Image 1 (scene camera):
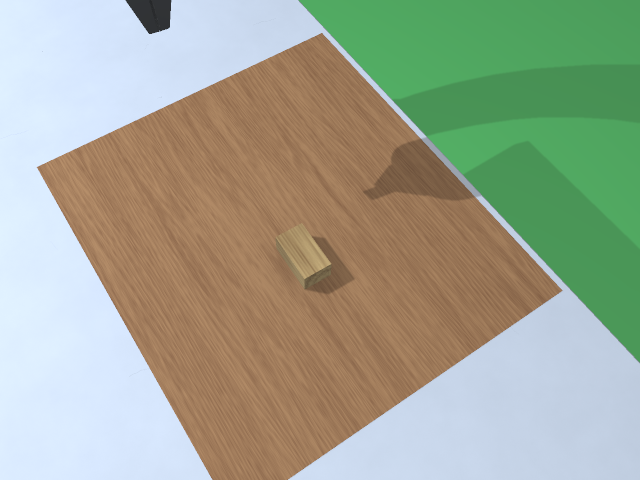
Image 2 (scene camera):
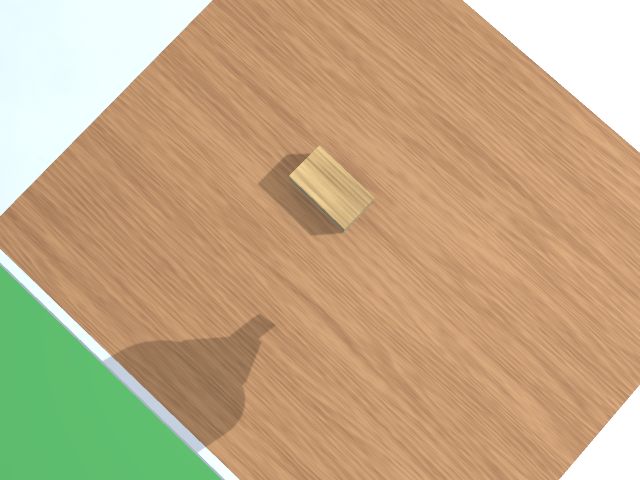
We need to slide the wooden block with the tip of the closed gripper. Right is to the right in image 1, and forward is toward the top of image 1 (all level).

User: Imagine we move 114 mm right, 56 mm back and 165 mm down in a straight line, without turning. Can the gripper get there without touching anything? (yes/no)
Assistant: yes
